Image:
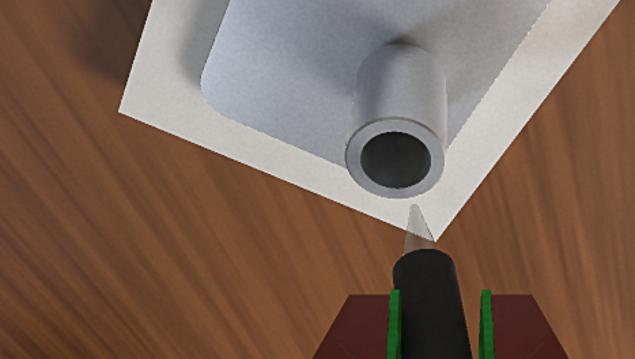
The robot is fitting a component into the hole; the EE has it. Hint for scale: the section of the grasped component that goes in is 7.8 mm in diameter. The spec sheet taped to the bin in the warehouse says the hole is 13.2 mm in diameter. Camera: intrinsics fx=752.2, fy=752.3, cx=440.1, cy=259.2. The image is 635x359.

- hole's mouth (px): (395, 161)
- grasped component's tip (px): (414, 206)
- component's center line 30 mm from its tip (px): (431, 324)
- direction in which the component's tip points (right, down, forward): [-0.12, -0.69, 0.71]
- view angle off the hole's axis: 37°
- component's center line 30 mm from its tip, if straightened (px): (409, 325)
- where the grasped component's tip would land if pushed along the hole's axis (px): (414, 200)
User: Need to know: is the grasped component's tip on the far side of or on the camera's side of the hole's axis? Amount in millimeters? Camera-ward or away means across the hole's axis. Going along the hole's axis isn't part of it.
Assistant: far side, 9 mm
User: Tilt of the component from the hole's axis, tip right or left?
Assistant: left
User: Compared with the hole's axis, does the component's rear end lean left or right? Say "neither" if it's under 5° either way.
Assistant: right
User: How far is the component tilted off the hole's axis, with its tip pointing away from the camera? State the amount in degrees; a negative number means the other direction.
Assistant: 1
